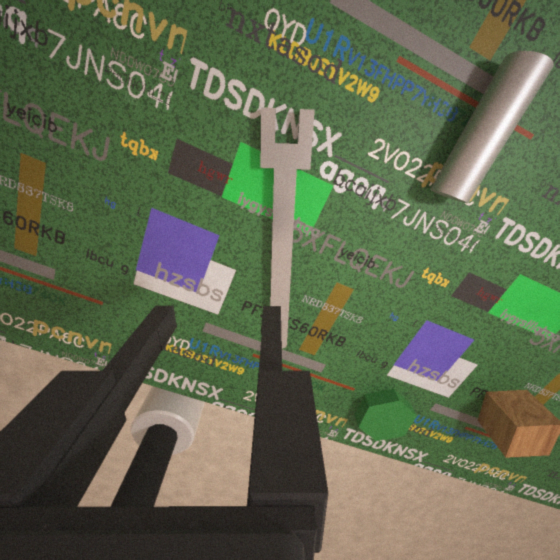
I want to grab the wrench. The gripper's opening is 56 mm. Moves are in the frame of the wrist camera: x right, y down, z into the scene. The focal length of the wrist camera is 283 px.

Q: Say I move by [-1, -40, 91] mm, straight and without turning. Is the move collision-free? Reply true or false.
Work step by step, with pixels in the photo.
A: Path of the gripper's tip: [219, 316] to [238, 262]
Height above the table: 146 mm to 46 mm
Nothing is in the way.
Answer: true

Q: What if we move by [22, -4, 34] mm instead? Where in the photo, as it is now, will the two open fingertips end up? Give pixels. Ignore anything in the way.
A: [221, 305] and [295, 305]

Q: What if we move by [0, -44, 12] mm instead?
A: [181, 248] and [264, 249]

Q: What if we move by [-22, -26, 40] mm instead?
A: [165, 275] and [238, 276]

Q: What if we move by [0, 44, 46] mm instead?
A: [196, 364] and [266, 364]

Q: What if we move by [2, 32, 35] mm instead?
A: [195, 352] and [269, 352]

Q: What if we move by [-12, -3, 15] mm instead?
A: [165, 308] and [247, 308]

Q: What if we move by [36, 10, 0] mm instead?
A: [232, 331] and [319, 331]
